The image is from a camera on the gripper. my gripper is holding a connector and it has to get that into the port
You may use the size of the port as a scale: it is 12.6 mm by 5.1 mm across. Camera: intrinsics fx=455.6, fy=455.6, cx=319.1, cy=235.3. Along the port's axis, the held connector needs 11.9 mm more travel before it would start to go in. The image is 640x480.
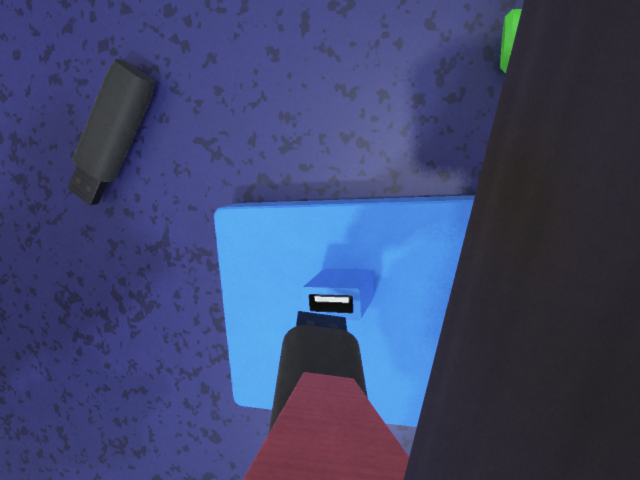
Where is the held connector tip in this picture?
x=320, y=321

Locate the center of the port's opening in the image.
x=330, y=303

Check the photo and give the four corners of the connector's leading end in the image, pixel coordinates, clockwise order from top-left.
x=298, y=310, x=346, y=316, x=343, y=332, x=295, y=326

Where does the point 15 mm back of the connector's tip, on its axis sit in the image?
x=320, y=353

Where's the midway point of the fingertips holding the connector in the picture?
x=320, y=421

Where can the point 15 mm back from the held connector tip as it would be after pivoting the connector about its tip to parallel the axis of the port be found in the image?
x=300, y=346

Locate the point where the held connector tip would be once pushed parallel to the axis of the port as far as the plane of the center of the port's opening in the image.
x=333, y=305

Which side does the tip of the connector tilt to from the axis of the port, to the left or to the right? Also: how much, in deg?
17° left

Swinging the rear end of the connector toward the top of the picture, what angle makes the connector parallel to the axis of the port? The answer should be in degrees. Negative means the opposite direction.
5

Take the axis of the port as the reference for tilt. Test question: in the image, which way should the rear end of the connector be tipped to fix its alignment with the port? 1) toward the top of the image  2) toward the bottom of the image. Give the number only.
1

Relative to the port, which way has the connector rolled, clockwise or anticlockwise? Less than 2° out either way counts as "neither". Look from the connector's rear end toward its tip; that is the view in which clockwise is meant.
clockwise

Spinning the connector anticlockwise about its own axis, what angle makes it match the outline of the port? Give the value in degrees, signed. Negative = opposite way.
13

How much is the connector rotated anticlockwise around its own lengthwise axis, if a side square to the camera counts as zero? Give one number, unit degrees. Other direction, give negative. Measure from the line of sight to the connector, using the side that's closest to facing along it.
-9
